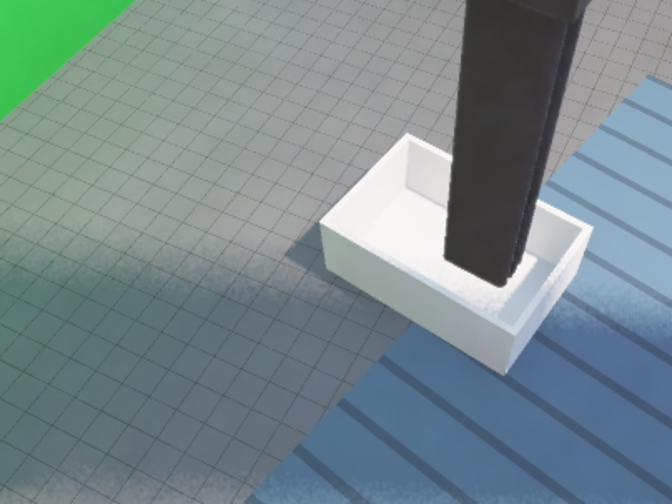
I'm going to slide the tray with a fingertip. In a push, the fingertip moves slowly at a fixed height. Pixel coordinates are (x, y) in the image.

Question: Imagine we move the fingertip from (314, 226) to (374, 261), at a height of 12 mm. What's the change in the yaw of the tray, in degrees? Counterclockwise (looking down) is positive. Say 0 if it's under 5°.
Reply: 11
